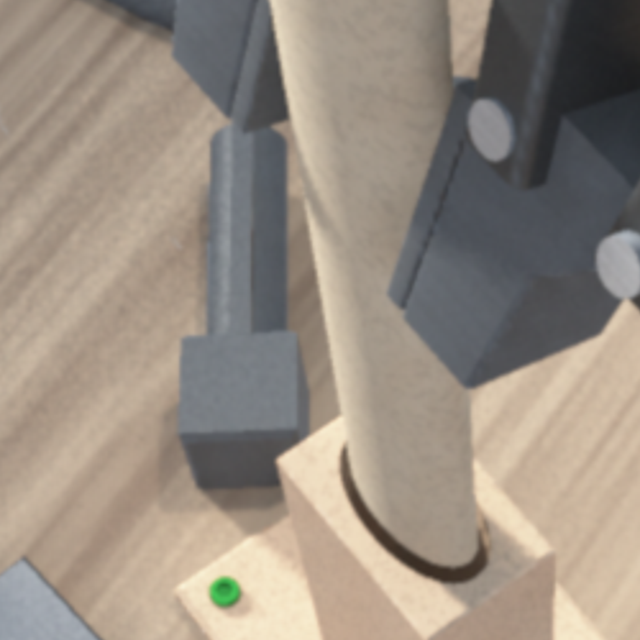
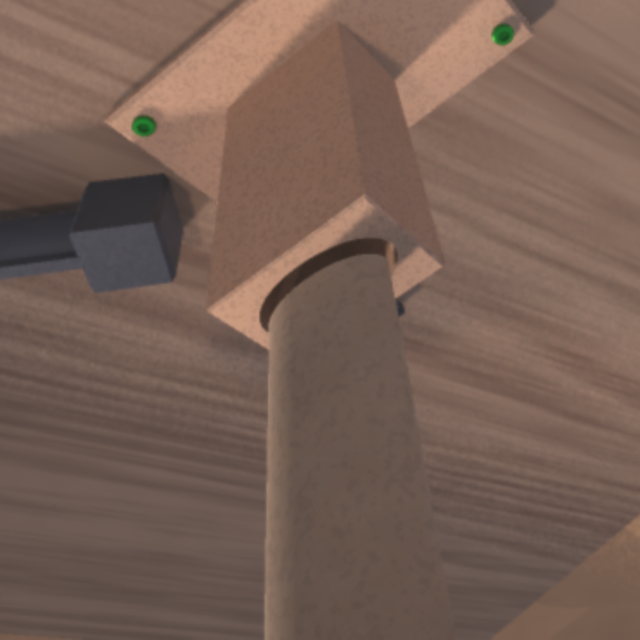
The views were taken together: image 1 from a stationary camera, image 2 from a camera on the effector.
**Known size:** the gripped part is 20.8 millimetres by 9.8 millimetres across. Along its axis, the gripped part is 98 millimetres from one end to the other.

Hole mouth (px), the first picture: (414, 504)
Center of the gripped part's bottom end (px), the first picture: (413, 497)
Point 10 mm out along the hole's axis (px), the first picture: (409, 464)
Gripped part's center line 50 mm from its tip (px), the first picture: (385, 255)
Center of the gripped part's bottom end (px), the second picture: (328, 297)
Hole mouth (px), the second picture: (327, 288)
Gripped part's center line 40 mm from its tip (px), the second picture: (351, 598)
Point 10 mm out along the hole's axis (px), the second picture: (332, 343)
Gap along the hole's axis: 0.17 cm
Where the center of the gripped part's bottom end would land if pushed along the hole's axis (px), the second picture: (327, 288)
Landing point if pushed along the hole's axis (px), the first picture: (414, 504)
